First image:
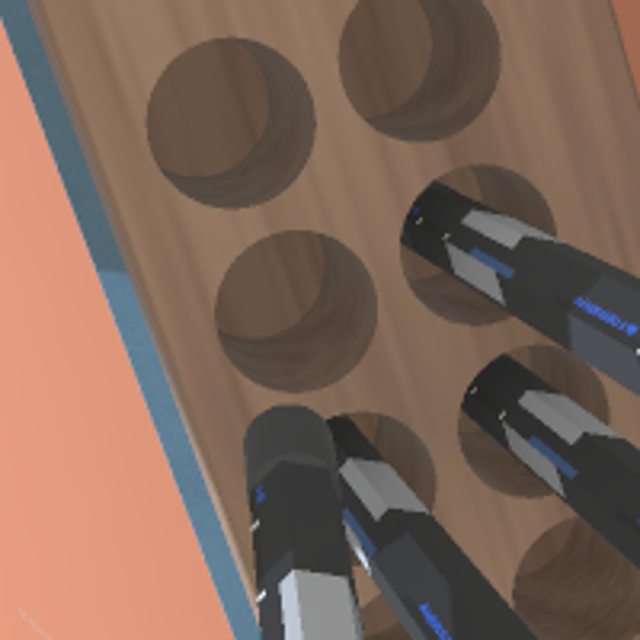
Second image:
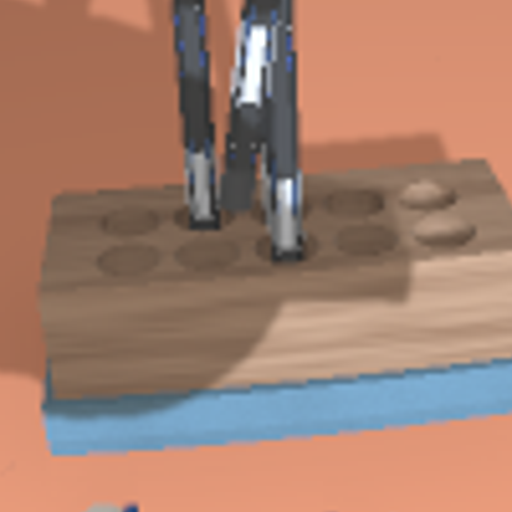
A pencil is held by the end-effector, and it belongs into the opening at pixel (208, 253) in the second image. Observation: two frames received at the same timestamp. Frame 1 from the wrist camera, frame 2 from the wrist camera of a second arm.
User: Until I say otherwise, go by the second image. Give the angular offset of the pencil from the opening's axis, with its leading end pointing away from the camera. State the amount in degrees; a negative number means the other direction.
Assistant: 9

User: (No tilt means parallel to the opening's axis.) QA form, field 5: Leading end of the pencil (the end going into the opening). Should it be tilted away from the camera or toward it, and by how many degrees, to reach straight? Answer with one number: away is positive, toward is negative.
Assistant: -9°

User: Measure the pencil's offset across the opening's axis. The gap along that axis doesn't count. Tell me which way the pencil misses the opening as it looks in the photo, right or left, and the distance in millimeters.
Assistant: Right, 7.0 millimeters

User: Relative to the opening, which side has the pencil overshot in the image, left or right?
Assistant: Right

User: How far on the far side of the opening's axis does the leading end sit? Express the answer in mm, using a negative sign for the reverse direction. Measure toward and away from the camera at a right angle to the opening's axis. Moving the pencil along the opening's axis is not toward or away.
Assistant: -5.9

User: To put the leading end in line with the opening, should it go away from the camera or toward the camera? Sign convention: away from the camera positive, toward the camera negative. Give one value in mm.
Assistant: 5.9
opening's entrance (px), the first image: x=297, y=312
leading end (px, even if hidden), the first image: x=287, y=439
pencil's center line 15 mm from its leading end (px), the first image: x=298, y=519
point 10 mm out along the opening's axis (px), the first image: x=316, y=332
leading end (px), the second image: x=235, y=205
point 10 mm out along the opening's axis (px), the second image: x=205, y=216
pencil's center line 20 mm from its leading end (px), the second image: x=244, y=131
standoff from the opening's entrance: 15.3 mm
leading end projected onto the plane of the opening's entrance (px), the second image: x=239, y=264
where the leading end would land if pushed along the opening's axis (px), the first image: x=261, y=401

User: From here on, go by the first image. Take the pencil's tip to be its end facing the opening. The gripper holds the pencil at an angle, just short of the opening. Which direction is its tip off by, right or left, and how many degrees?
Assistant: Right, 6 degrees
